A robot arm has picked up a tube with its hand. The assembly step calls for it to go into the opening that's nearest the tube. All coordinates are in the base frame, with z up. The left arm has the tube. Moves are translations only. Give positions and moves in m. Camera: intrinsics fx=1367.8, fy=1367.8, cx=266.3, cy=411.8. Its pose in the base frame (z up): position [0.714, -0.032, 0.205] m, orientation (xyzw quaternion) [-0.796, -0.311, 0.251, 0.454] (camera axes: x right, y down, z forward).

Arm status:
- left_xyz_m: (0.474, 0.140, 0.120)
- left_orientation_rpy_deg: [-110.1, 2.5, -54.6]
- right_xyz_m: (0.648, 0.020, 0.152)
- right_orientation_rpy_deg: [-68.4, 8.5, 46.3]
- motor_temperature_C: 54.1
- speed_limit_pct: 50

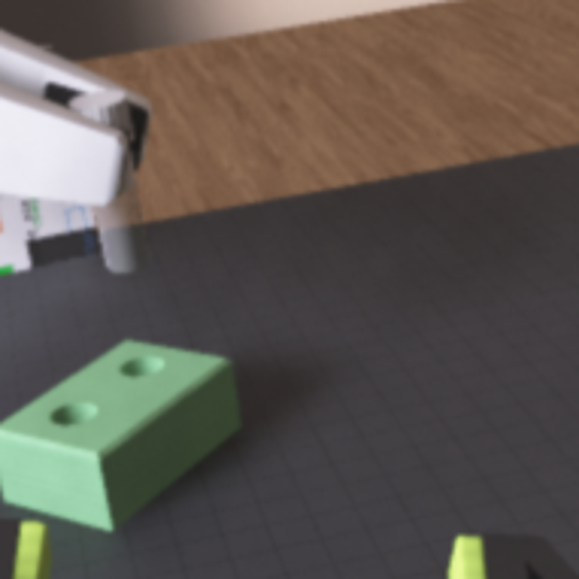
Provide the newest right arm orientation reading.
[-68.4, 8.5, 46.3]
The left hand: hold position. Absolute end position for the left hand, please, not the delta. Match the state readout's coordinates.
(0.474, 0.140, 0.120)
